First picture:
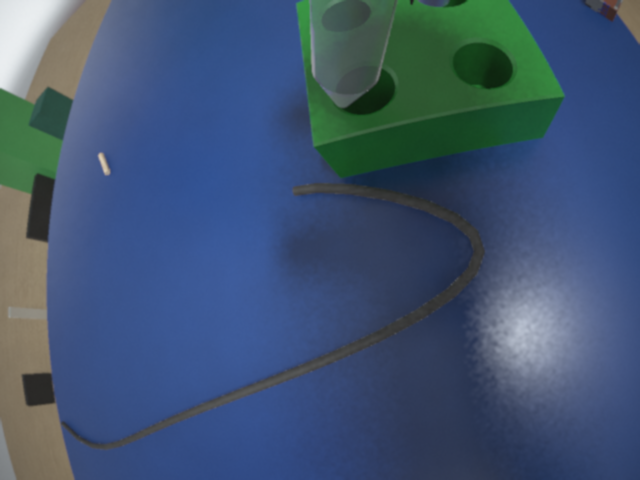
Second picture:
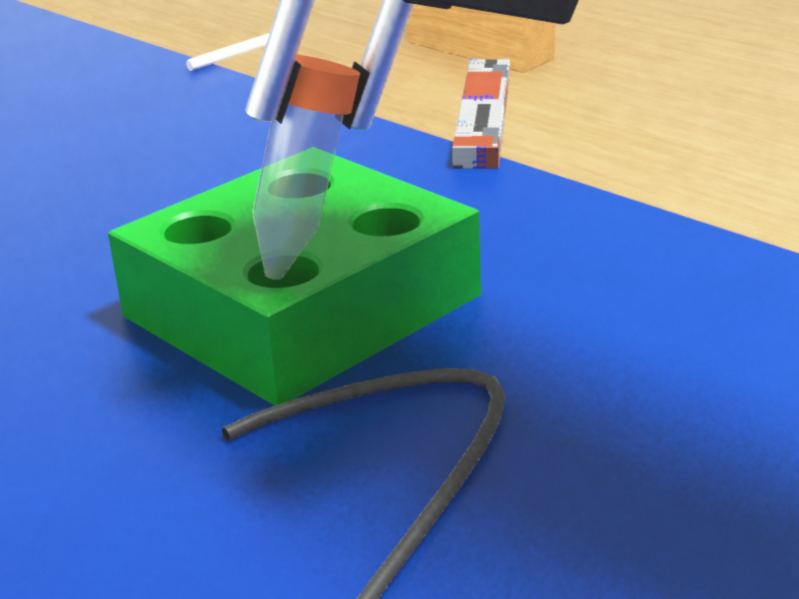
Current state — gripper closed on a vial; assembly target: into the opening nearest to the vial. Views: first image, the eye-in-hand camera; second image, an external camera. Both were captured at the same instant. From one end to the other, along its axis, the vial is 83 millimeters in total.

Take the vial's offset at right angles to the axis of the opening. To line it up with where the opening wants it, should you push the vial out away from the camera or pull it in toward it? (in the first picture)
Push out

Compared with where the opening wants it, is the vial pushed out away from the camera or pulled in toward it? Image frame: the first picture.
Pulled in

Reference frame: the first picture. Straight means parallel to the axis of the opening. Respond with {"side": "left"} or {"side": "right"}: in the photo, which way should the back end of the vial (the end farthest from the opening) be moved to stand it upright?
{"side": "left"}

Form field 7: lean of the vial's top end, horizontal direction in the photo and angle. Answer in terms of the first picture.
Right, 19°

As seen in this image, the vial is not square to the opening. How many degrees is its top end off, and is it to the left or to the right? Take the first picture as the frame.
19 degrees, to the right

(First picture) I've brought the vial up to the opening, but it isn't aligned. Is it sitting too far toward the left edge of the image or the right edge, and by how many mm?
The left edge, 11.5 mm

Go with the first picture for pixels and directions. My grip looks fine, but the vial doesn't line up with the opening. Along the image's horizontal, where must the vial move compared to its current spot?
To the right of it.

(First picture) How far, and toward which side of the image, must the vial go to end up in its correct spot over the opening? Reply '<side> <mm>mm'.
right 11.5mm

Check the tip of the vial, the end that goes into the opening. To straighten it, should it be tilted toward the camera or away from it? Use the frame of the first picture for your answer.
Toward the camera

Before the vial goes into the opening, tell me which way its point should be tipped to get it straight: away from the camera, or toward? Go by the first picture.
Toward
